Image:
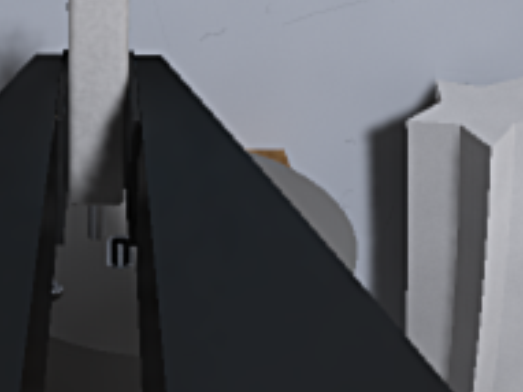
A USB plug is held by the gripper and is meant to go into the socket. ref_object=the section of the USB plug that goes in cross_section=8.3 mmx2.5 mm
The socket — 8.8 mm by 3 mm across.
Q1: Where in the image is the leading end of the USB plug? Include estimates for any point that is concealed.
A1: (96, 225)
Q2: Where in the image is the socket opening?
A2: (120, 251)
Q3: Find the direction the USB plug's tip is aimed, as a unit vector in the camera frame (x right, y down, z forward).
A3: [0.00, 0.93, 0.38]
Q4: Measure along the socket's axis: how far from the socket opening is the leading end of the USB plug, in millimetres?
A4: 8.6 mm
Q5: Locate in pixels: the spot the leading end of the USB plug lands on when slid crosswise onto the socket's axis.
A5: (121, 205)
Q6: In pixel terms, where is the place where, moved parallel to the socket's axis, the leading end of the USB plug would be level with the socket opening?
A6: (95, 272)
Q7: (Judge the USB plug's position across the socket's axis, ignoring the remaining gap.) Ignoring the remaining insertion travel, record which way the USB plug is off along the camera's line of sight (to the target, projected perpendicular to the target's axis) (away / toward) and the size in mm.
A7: Toward, 6.1 mm
